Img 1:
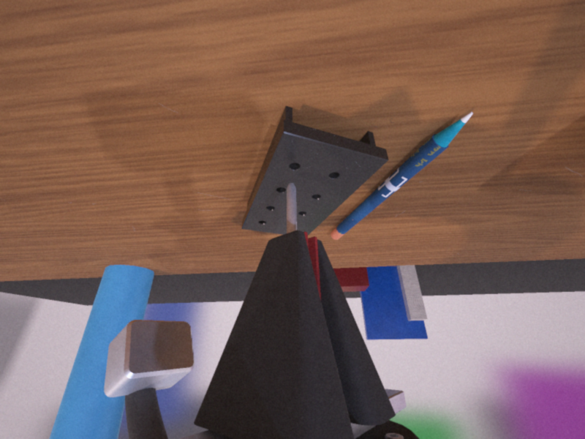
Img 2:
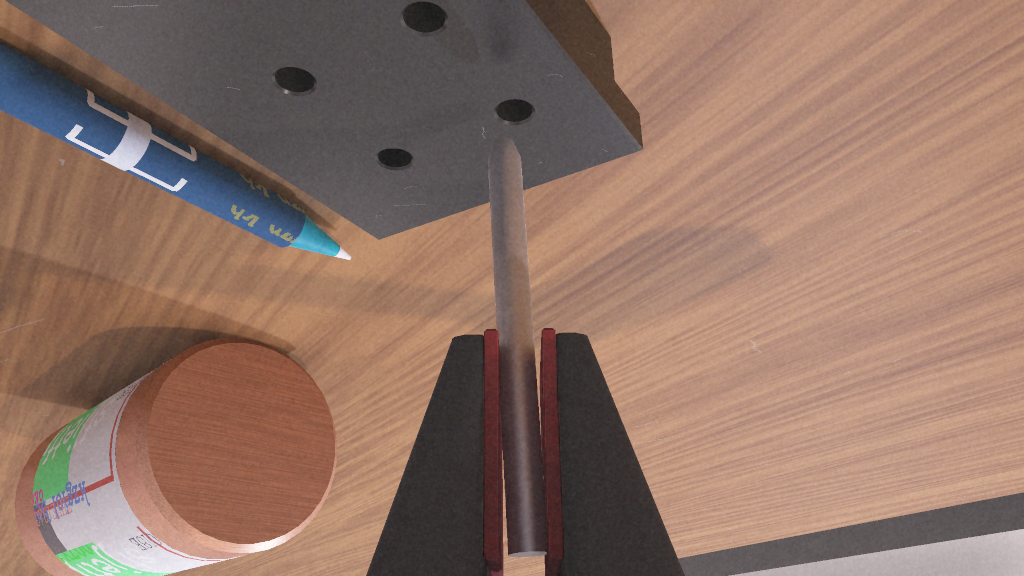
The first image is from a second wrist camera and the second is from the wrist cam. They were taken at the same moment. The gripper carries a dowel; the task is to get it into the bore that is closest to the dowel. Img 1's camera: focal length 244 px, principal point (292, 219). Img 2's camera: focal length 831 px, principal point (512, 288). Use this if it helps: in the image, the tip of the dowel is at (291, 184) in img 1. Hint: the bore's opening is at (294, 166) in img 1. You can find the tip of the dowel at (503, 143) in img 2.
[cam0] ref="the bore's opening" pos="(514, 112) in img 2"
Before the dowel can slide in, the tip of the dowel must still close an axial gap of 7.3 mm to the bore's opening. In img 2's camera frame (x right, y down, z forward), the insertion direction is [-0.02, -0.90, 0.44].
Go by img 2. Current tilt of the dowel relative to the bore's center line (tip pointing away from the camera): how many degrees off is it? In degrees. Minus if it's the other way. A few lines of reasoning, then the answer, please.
Tip at (503, 143)
30 mm back along its center line: (517, 369)
If it were straight, that would be at (507, 367)
The difference has a component of 2.3 px away from the camera
At about 3.17 px/mm, that's 2.3 / 3.17 = 0.7 mm
Its rear end leans asin(0.7 / 30) = 1° that way, so its tip points towards the camera
Answer: -1
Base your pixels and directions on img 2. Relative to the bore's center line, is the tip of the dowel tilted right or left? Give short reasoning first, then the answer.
Tip at (503, 143)
30 mm back along its center line: (517, 369)
If it were straight, that would be at (507, 367)
The difference has a component of 9.6 px right
At about 9.05 px/mm, that's 9.6 / 9.05 = 1.1 mm
Its rear end leans asin(1.1 / 30) = 2° that way, so its tip points left
Answer: Left
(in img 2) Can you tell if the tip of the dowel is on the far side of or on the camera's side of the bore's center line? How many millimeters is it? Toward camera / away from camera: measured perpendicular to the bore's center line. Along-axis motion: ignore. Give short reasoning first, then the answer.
Img 2: tip at (503, 143), bore at (514, 112)
Img 1: tip at (291, 184), bore at (294, 166)
Let g be the gap along the axis, d the offset away from img 2's camera, and s the offset to the right in img 2
s ≈ -1.5 mm
In img 2 it looks 3.7 mm out along the axis: 0.79 g + 0.61 d + 0.01 s = 3.7
In img 1 it looks 7.7 mm out along the axis: 0.78 g - 0.39 d - 0.49 s = 7.7
Solving: g = 7.3 mm, d = -3.3 mm
Answer: 3.3 mm to the camera's side
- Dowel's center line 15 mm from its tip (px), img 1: (291, 213)
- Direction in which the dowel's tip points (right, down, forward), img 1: [-0.01, -0.87, 0.49]
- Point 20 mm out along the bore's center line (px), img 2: (518, 244)
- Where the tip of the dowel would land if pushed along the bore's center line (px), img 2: (502, 96)
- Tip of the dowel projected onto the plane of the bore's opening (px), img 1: (291, 171)
